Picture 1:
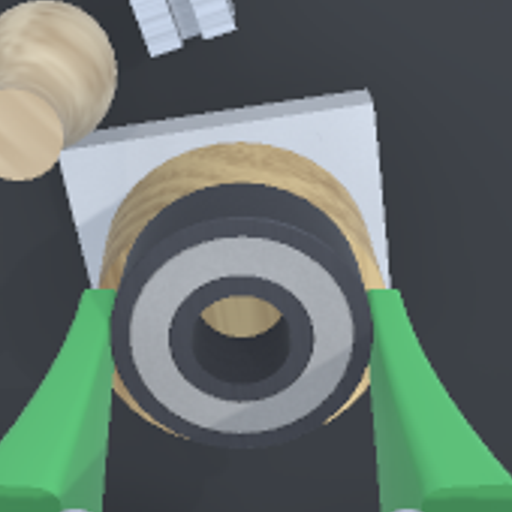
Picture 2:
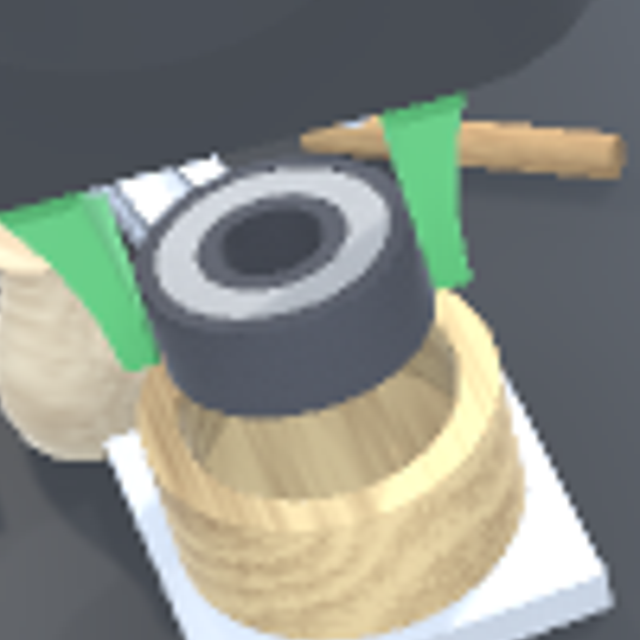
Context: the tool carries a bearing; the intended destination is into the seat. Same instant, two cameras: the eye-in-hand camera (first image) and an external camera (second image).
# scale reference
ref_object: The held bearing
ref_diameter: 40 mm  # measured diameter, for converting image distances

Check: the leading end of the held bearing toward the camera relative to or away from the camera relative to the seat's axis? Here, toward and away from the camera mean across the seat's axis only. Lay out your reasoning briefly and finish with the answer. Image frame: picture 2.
Picture 2: leading end at (300, 327), seat at (318, 393)
Picture 1: leading end at (241, 296), seat at (242, 334)
Let g be the gap along the axis, d the offset away from picture 2's camera, and s the offset to the right in picture 2
s ≈ 0.1 mm
In picture 2 it looks 9.8 mm out along the axis: 0.71 g + 0.7 d = 9.8
In picture 1 it looks -6.3 mm out along the axis: 0.58 g - 0.82 d + 0.01 s = -6.3
Solving: g = 3.7 mm, d = 10.3 mm
Final answer: Away

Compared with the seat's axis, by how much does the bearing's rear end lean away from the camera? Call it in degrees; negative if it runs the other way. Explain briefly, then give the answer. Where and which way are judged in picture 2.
If it were straight, the bearing would be seen about 46° from end-on
It's seen about 54° from end-on
Its rear end leans 54 - 46 = 8° away from the camera, so its leading end points toward the camera
Final answer: 8
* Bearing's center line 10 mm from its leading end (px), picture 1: (241, 324)
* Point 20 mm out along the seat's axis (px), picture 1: (246, 407)
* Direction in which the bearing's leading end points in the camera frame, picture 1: [0.00, -0.30, 0.95]
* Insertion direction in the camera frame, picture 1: [-0.03, -0.42, 0.91]
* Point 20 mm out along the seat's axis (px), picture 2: (290, 294)
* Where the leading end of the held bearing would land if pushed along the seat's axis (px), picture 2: (305, 345)
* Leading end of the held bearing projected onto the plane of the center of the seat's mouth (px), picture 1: (240, 285)
